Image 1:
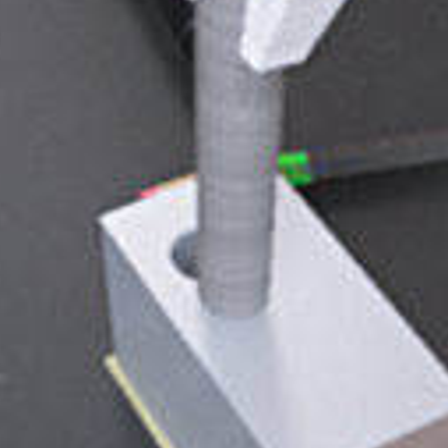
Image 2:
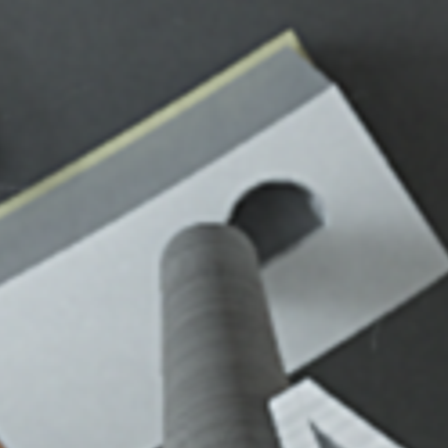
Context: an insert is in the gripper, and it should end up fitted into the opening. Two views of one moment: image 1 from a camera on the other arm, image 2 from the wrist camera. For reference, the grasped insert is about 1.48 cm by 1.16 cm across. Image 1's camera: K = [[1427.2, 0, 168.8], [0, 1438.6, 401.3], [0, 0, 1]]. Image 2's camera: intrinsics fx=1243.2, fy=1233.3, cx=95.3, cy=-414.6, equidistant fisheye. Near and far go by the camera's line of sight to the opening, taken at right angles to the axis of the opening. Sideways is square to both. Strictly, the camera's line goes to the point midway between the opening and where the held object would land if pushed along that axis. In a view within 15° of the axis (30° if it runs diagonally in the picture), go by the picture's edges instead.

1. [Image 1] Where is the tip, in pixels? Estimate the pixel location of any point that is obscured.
(234, 291)
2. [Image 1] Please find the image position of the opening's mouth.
(209, 252)
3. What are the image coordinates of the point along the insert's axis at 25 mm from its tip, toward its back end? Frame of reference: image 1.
(237, 200)
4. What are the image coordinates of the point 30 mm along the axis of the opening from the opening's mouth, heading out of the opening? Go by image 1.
(206, 134)
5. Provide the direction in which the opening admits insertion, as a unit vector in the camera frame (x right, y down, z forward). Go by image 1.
[0.04, 0.62, 0.79]
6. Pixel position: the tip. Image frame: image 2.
(208, 263)
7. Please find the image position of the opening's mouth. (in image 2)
(277, 226)
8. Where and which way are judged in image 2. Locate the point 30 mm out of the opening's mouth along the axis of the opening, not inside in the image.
(311, 289)
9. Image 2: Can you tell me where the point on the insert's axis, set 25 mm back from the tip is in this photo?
(216, 324)
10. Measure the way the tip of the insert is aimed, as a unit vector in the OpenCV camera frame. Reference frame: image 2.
[0.04, 0.19, 0.98]
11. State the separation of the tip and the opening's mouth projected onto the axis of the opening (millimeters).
1 mm
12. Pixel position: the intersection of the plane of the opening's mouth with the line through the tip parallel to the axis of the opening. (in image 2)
(207, 262)
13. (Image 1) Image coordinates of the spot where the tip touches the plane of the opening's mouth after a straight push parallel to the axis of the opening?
(234, 293)
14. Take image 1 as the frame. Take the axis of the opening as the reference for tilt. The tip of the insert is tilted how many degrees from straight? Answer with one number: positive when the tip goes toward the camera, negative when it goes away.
-3.1°
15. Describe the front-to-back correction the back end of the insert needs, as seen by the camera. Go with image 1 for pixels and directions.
Leaning away from the camera
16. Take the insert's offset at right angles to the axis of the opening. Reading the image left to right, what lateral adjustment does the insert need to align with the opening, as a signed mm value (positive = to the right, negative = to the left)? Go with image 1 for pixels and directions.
-5 mm
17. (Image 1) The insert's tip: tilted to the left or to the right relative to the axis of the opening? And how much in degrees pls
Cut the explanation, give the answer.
left, 1.4 degrees
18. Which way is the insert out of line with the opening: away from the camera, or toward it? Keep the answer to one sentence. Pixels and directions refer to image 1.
It is out of line toward the camera.
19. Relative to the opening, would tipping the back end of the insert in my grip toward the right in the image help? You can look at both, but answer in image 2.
Yes
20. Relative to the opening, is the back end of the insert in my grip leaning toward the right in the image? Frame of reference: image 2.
No
